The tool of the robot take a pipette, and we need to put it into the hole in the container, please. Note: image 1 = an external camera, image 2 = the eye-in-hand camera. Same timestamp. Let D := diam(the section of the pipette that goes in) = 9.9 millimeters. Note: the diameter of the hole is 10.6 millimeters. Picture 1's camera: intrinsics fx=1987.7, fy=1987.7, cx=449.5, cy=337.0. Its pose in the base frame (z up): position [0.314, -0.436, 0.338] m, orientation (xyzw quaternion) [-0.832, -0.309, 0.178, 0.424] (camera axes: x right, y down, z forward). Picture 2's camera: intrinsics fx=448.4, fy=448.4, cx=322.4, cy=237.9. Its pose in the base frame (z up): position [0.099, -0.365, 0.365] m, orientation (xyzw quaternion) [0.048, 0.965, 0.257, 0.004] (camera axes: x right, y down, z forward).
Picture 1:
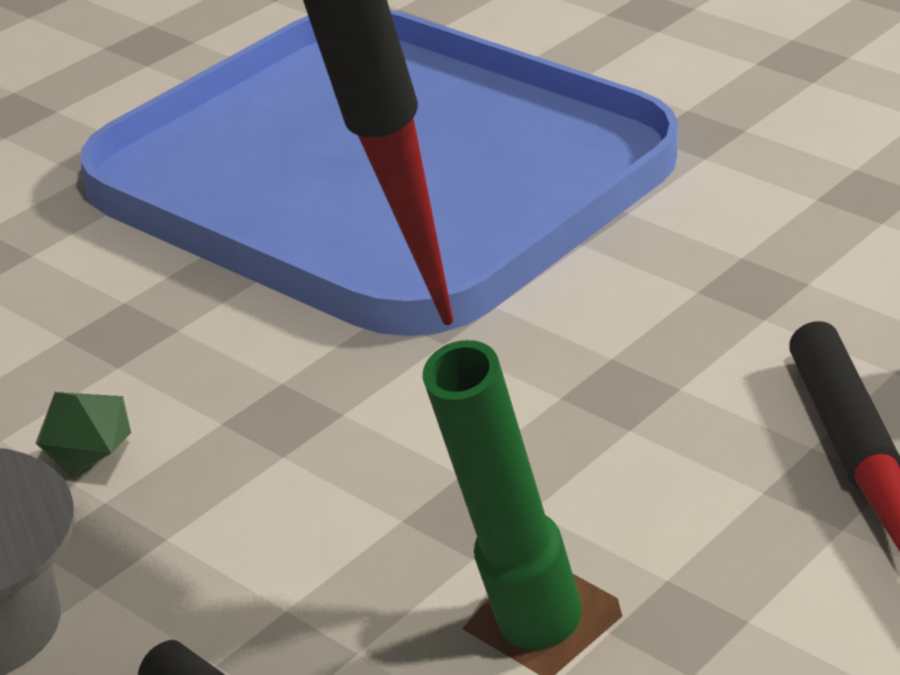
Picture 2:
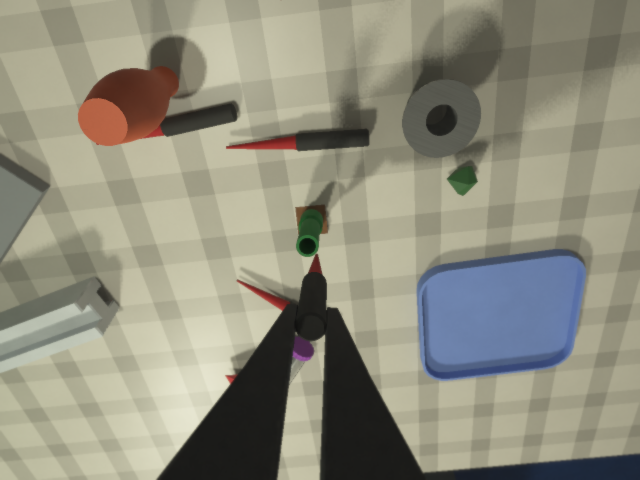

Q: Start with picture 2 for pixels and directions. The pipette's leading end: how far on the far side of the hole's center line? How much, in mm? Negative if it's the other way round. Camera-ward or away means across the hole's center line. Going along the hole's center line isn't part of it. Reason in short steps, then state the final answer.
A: Picture 2: leading end at [316, 255], hole at [307, 246]
Picture 1: leading end at [448, 321], hole at [460, 369]
Let g be the gap along the axis, d the offset away from picture 2's camera, and s the offset to the right in picture 2
s ≈ 6.3 mm
In picture 2 it looks 4.5 mm out along the axis: 0.26 g + 0.96 d - 0.04 s = 4.5
In picture 1 it looks 8.9 mm out along the axis: 0.68 g + 0.3 d + 0.66 s = 8.9
Solving: g = 5.4 mm, d = 3.5 mm
Final answer: +3.5
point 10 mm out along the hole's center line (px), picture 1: [448, 332]
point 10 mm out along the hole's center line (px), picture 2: [306, 250]
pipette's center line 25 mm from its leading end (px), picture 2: [315, 267]
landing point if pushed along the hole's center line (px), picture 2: [316, 252]
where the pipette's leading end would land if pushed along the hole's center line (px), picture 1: [454, 341]
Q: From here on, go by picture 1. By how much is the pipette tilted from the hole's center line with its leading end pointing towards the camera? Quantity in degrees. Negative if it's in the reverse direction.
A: 0
